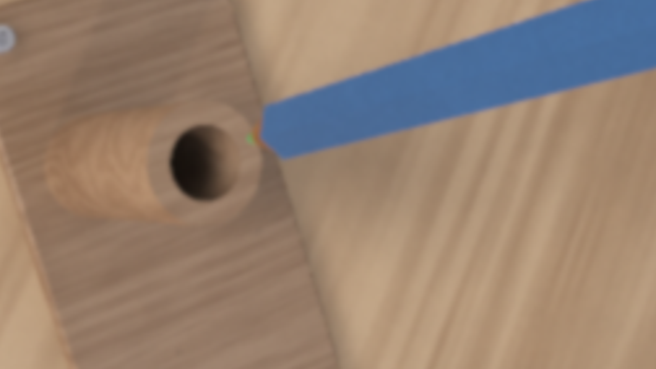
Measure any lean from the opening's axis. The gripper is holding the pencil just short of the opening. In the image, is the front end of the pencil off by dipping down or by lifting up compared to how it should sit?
down
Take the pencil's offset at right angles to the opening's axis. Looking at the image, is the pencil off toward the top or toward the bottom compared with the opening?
It's off toward the top of the image.
